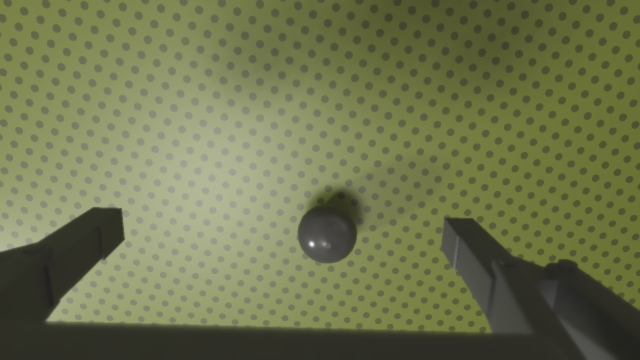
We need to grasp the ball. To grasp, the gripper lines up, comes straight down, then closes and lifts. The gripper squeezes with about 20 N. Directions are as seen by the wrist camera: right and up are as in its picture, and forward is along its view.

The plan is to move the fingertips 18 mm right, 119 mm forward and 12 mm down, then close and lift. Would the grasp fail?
No

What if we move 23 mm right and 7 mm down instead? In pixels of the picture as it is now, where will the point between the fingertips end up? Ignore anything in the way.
(351, 249)

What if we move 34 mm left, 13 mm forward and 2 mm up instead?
(194, 218)

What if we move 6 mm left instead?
(265, 228)
